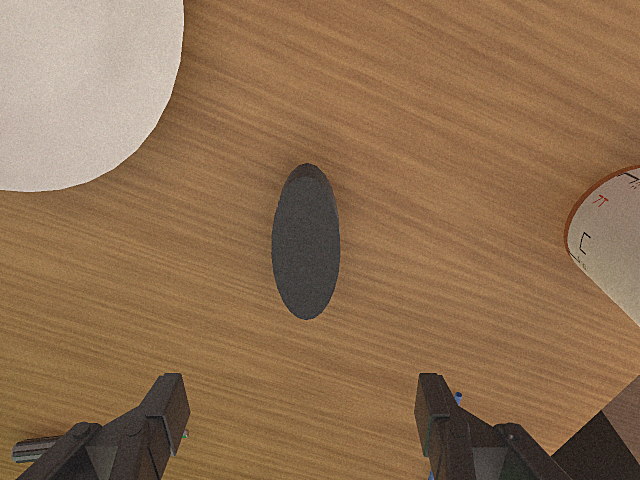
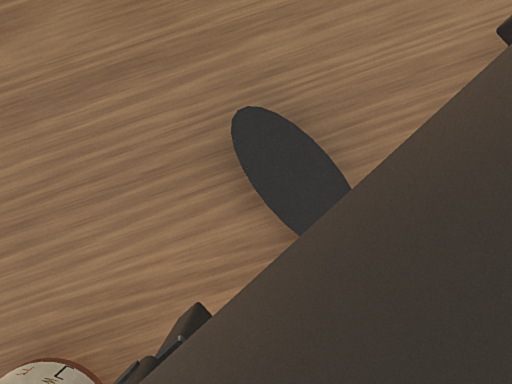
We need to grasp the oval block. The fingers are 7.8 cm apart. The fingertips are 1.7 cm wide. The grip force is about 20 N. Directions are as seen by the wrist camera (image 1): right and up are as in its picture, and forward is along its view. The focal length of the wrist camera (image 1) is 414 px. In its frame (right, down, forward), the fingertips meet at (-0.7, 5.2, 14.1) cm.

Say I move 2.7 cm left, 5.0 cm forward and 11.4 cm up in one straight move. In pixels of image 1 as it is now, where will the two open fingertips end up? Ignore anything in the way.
(163, 107) and (331, 105)

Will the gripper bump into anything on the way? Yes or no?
No
